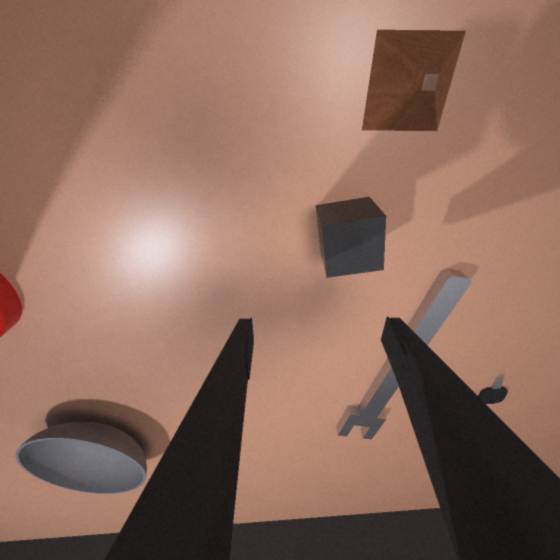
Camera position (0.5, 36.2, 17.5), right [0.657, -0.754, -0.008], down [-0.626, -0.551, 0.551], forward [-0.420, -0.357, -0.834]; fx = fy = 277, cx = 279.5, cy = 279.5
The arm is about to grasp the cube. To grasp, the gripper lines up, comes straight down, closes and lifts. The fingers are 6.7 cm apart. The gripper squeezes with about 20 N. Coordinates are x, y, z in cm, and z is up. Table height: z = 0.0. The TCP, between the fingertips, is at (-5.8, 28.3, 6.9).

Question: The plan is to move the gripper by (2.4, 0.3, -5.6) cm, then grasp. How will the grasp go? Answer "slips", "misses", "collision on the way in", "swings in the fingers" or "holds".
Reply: holds
